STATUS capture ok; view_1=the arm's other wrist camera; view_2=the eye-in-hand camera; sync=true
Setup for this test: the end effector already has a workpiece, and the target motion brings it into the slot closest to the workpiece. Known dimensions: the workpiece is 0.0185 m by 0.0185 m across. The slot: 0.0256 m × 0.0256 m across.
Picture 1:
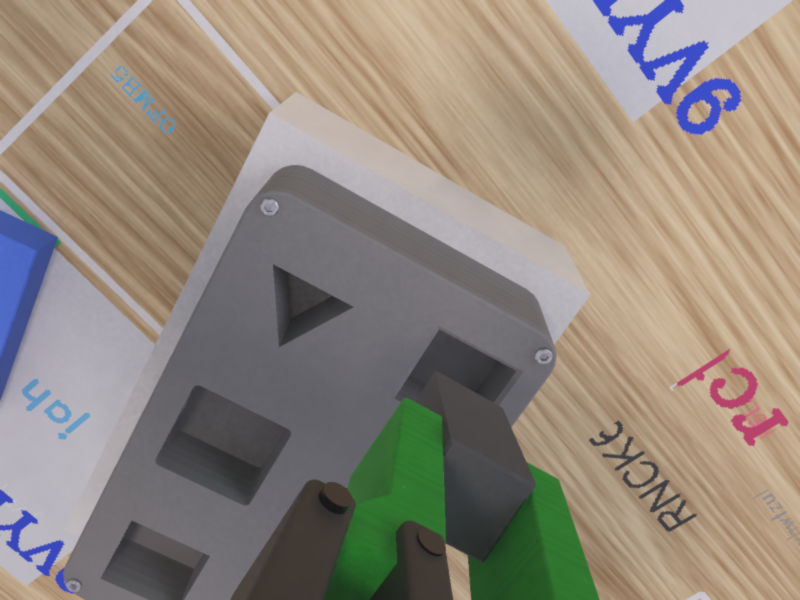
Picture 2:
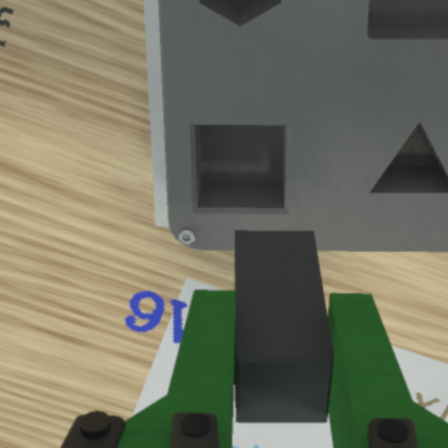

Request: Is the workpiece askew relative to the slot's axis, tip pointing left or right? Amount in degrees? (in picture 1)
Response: 4° left

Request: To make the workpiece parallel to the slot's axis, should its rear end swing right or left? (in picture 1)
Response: left

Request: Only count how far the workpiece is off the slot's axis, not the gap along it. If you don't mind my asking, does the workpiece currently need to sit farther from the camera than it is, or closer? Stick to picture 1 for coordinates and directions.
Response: farther

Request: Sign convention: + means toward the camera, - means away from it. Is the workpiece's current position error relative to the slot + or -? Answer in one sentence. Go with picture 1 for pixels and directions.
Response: The error is +.

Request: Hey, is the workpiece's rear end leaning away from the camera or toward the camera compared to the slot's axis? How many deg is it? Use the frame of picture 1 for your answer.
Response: 9° toward

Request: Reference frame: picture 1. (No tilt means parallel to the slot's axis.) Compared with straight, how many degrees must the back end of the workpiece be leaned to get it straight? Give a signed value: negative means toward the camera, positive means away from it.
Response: +9°

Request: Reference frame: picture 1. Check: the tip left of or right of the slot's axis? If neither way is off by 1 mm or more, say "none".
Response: left

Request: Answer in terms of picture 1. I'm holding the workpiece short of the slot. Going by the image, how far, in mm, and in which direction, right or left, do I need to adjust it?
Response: 2.2 mm, right
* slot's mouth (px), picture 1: (454, 386)
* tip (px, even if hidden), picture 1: (448, 420)
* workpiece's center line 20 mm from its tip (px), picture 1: (456, 456)
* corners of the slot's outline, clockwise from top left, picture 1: (439, 331), (517, 372), (469, 439), (393, 400)
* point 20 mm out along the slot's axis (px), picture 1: (457, 423)
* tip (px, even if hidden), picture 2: (272, 259)
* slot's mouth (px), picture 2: (240, 169)
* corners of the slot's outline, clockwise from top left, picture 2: (194, 126), (286, 126), (285, 210), (196, 209)
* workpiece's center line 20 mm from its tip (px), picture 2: (277, 318)
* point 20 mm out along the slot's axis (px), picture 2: (239, 198)
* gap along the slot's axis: 37.0 mm
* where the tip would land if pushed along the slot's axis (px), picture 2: (269, 195)
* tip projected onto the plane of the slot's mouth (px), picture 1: (444, 351)

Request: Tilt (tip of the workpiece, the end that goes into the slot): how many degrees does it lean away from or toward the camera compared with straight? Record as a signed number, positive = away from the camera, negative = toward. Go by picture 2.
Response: -10°
